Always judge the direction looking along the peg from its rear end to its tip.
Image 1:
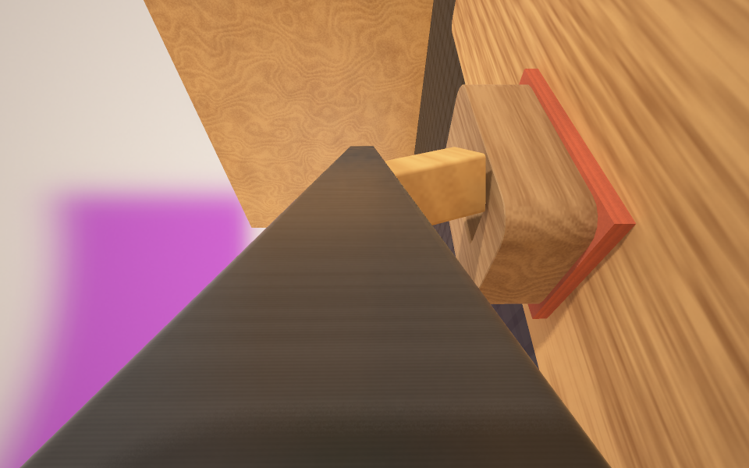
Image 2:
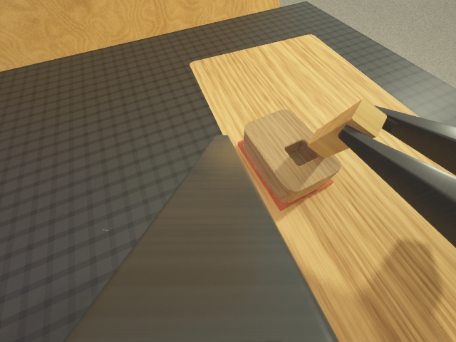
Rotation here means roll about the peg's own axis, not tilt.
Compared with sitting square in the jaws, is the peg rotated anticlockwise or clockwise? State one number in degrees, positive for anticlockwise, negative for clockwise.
11.6
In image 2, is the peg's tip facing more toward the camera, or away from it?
away
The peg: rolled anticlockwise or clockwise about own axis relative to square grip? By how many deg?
11.6° anticlockwise
